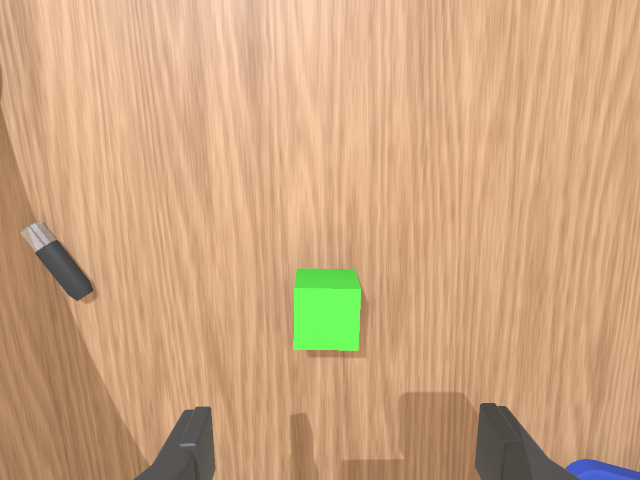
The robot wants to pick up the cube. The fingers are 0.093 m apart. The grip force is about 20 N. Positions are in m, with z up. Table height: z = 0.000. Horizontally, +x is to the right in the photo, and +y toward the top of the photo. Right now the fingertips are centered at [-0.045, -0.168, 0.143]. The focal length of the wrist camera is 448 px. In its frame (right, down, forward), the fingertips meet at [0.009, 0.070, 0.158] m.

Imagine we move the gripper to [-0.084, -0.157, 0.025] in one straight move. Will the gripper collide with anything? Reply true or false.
true

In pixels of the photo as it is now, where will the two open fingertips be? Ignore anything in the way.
[190, 292] and [345, 290]

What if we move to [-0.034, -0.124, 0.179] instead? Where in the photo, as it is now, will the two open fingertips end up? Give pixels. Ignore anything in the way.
[213, 380] and [581, 376]

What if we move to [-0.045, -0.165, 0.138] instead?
[216, 420] and [473, 417]

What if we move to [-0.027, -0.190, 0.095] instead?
[275, 410] and [473, 408]

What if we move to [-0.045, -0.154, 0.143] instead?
[211, 401] and [480, 398]

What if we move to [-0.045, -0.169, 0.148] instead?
[210, 449] and [481, 446]

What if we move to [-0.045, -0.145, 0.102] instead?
[231, 327] and [447, 325]

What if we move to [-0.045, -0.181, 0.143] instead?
[215, 468] and [473, 465]
